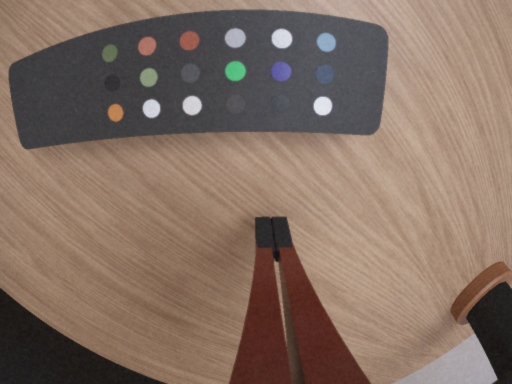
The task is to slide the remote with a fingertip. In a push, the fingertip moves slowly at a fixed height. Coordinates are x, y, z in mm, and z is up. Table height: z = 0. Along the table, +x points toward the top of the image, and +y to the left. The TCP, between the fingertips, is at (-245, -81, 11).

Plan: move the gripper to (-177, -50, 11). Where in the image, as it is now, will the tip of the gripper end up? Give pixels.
(194, 76)

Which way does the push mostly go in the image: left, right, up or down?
up

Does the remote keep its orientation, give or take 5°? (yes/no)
no

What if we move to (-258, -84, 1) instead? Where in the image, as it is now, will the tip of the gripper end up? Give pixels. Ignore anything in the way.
(274, 231)

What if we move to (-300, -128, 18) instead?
(342, 297)
